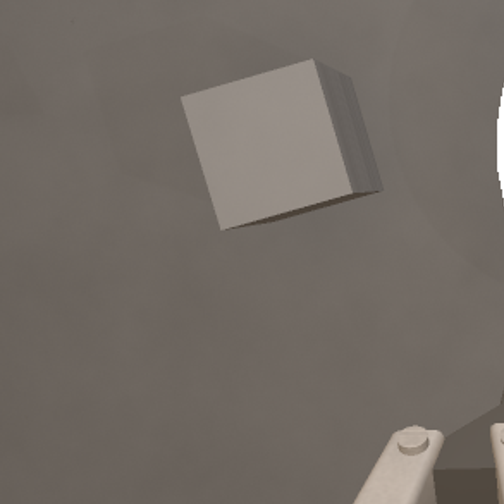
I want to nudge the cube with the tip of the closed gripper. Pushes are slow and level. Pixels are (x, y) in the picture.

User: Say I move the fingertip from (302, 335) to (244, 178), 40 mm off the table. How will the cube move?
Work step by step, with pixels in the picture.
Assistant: In the picture, it goes mostly up.
The center of mass is at (291, 147). Projected to the push's height, it's at (274, 146).
The push's line passes left of the center of mass.
Pushing up, left of the center of mass, turns it clockwise.
Answer: It slides, and turns clockwise by about 25° (seen from above).
